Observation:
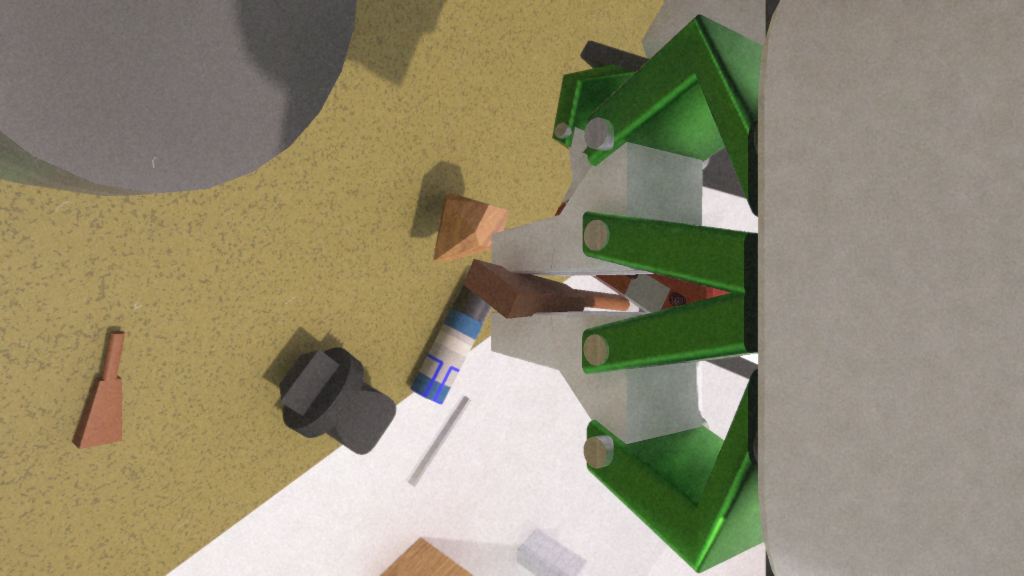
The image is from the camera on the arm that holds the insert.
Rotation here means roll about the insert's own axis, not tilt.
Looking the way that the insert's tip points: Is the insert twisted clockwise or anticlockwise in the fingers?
Clockwise

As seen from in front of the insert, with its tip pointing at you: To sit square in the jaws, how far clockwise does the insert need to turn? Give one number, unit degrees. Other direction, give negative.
+27

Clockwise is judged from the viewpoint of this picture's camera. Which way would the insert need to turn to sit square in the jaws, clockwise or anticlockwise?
Anticlockwise
